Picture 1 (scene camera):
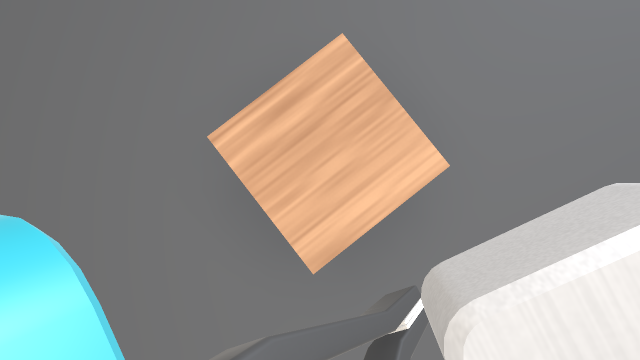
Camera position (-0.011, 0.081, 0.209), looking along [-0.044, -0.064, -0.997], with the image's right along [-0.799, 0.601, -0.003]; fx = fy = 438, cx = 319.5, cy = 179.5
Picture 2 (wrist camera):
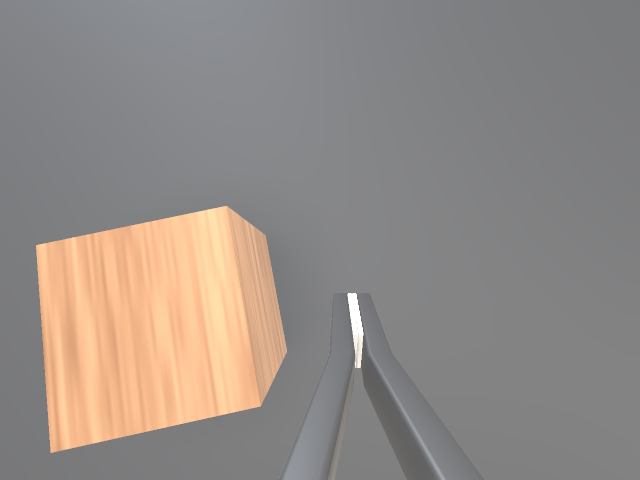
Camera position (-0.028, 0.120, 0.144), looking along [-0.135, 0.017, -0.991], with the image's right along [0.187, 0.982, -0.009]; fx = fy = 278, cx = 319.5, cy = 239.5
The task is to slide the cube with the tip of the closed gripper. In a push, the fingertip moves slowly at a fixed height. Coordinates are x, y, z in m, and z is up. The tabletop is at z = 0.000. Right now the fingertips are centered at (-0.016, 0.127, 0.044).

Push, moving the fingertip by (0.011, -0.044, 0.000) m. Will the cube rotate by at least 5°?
Yes

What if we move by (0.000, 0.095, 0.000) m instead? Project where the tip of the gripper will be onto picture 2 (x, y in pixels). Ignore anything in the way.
(612, 258)
